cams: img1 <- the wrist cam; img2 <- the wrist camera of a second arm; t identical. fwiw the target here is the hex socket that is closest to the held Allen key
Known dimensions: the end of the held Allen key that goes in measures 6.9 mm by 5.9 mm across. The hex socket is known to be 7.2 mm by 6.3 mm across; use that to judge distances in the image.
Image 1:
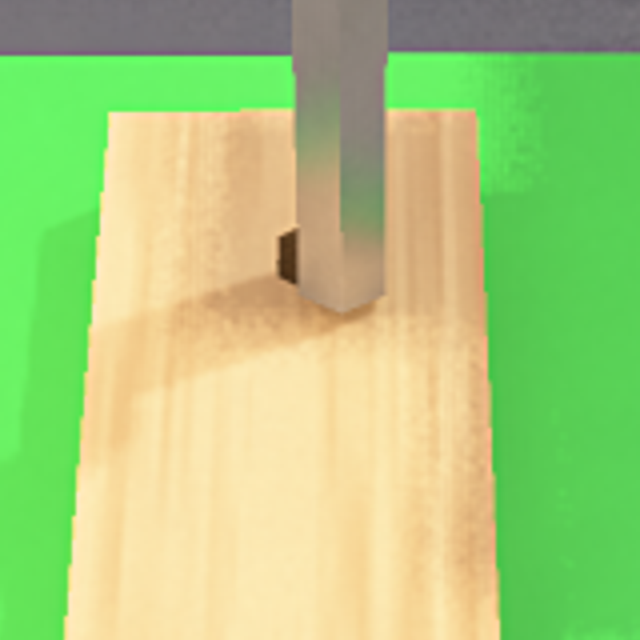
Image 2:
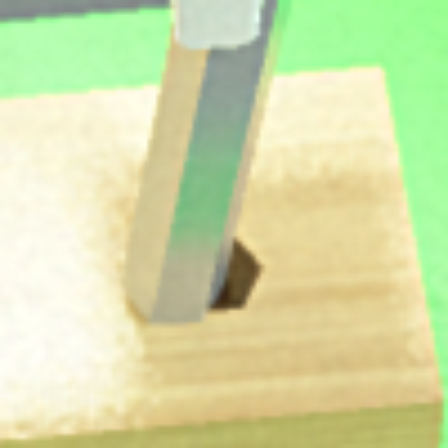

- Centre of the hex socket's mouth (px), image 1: (321, 256)
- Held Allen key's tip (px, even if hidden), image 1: (342, 282)
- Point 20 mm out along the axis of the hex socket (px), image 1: (316, 62)
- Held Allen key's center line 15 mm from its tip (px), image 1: (340, 118)
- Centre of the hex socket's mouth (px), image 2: (210, 272)
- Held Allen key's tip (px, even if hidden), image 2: (170, 289)
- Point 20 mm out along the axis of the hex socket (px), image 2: (208, 87)
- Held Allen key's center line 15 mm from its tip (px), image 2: (200, 153)
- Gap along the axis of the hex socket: 0.6 mm
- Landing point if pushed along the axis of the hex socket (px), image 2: (170, 294)
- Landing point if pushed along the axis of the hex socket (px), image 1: (342, 287)
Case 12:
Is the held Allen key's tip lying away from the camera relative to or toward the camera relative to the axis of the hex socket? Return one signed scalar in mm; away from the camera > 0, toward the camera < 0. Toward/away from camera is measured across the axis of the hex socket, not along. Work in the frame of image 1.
-2.8
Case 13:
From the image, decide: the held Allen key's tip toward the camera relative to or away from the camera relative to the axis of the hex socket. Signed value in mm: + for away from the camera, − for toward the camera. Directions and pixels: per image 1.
-2.8
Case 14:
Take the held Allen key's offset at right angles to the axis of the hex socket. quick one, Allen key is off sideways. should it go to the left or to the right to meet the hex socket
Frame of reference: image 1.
to the left
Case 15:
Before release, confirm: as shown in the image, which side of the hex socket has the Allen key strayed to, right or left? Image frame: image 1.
Right
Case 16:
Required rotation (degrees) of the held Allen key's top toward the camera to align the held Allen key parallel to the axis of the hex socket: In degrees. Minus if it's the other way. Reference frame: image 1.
8
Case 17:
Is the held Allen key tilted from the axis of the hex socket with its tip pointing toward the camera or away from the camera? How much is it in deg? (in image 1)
8° toward
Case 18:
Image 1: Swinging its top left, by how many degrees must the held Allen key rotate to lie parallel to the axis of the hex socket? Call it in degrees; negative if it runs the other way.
0
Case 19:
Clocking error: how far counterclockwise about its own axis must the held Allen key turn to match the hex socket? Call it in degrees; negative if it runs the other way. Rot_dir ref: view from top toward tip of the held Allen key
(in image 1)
0
